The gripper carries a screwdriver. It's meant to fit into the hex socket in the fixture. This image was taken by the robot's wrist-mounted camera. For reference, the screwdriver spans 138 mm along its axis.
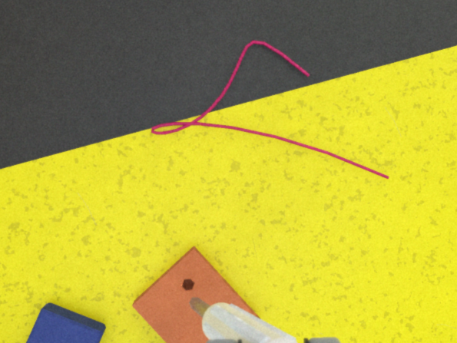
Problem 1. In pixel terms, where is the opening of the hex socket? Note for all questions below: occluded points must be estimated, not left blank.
(188, 284)
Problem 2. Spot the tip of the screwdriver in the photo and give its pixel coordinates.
(194, 302)
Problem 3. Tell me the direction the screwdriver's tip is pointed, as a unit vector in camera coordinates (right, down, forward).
[-0.26, 0.20, 0.94]
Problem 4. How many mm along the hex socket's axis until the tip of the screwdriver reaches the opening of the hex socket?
17.8 mm
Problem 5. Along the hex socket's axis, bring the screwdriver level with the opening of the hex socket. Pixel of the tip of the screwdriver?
(194, 292)
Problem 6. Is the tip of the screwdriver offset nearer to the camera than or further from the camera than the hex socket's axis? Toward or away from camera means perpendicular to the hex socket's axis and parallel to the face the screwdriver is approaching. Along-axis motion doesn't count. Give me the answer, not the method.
Further
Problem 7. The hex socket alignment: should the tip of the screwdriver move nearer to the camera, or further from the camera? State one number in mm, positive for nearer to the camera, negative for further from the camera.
4.8
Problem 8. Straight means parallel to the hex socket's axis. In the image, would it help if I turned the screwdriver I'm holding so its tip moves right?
Yes
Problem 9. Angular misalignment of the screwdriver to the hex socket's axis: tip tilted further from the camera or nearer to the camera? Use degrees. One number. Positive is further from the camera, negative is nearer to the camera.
11
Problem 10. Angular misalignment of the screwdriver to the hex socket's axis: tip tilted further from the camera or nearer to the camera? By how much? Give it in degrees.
Further, 11 degrees
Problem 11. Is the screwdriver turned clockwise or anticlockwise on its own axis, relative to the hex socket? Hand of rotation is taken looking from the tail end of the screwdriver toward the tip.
Clockwise
